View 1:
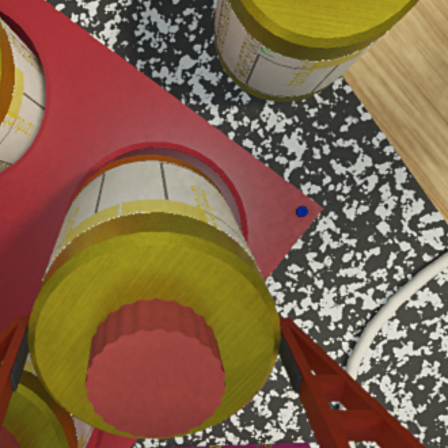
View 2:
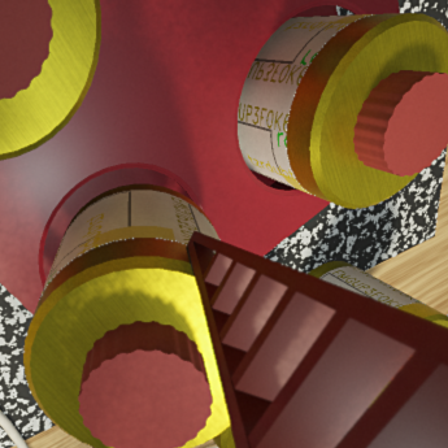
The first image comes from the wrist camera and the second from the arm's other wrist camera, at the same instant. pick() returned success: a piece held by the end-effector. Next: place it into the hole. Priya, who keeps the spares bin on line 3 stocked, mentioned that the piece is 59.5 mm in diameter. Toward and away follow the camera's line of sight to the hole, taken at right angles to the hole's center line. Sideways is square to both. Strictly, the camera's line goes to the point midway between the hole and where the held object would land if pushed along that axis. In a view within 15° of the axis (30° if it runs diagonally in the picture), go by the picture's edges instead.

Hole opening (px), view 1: [153, 236]
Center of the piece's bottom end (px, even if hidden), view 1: [148, 236]
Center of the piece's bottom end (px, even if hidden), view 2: [140, 262]
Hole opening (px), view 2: [127, 254]
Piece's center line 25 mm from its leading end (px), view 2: [141, 292]
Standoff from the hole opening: 10 mm
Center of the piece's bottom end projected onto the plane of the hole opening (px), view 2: [129, 251]
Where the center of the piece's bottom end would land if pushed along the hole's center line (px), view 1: [150, 235]
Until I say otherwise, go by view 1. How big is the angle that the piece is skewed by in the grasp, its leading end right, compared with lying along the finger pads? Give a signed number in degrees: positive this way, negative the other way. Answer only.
0
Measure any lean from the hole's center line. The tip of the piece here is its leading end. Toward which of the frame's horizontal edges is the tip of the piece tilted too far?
Toward the top edge
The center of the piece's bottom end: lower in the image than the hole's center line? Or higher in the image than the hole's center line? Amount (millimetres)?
1 mm higher
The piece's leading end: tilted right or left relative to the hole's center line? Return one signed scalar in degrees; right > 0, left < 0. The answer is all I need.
-5
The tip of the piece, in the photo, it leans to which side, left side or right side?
left
